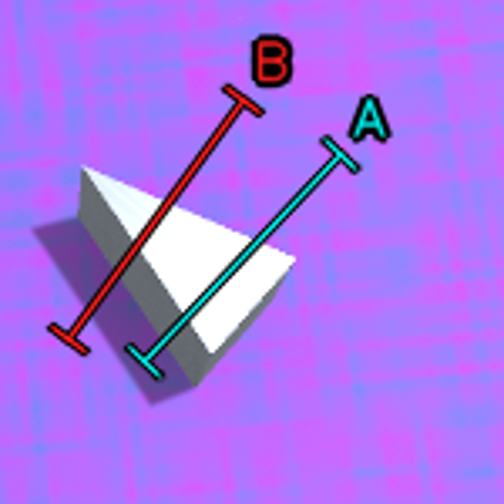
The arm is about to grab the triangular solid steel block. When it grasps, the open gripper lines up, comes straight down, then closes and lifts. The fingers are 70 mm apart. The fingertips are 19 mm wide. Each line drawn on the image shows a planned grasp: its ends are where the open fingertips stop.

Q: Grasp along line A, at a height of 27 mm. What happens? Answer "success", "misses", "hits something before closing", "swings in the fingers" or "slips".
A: success
